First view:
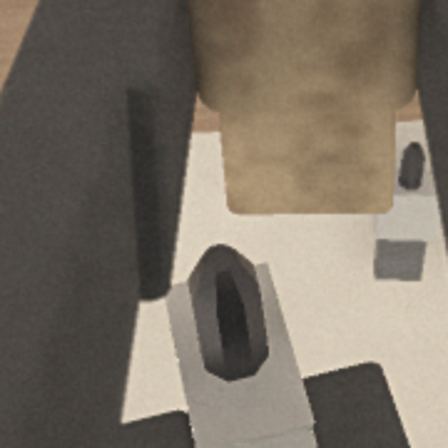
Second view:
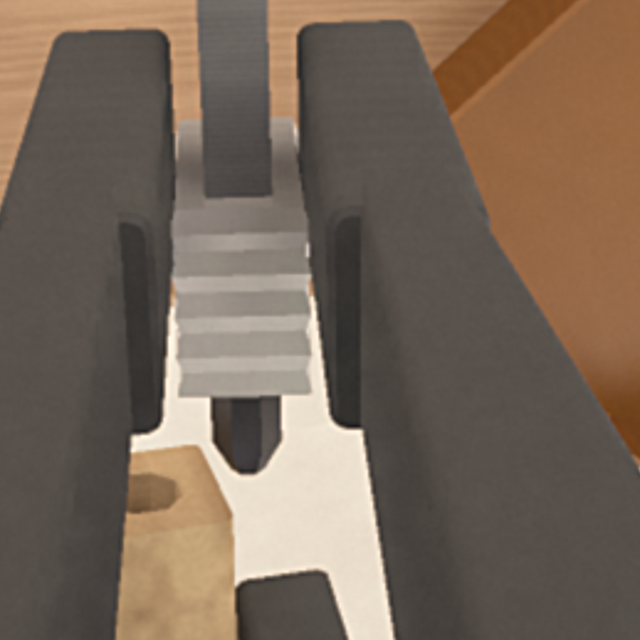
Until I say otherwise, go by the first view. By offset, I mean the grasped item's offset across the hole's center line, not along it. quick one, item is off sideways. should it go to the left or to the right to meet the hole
to the right

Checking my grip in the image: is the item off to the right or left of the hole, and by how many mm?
Left, 8.9 mm

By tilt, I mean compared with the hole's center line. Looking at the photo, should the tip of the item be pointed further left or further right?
It should be pointed further right.

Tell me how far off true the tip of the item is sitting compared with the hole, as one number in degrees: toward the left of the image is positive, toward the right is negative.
2°

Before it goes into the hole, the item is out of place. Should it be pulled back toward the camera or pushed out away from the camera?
Pushed out

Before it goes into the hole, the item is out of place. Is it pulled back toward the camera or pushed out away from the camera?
Pulled back

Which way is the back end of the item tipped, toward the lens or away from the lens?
Toward the lens
